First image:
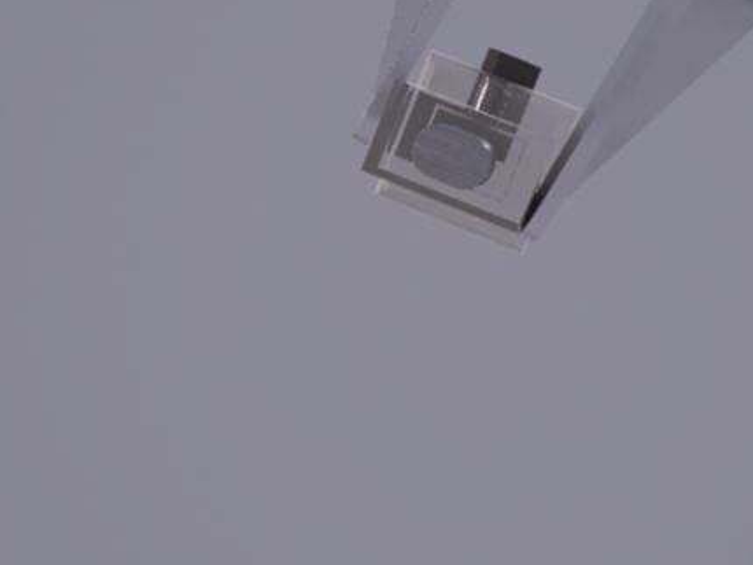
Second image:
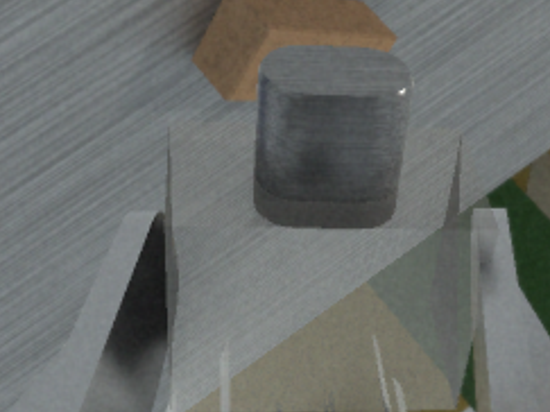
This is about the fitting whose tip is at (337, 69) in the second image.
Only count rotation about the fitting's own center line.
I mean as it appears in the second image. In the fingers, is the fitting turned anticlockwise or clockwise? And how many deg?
9° anticlockwise
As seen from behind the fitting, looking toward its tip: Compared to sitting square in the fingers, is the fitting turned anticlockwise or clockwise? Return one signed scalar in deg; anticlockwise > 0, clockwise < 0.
-9
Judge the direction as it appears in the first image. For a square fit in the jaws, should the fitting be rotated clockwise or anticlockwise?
clockwise
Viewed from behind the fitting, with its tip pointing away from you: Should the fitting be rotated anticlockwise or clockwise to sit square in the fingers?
anticlockwise
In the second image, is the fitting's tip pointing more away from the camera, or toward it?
toward
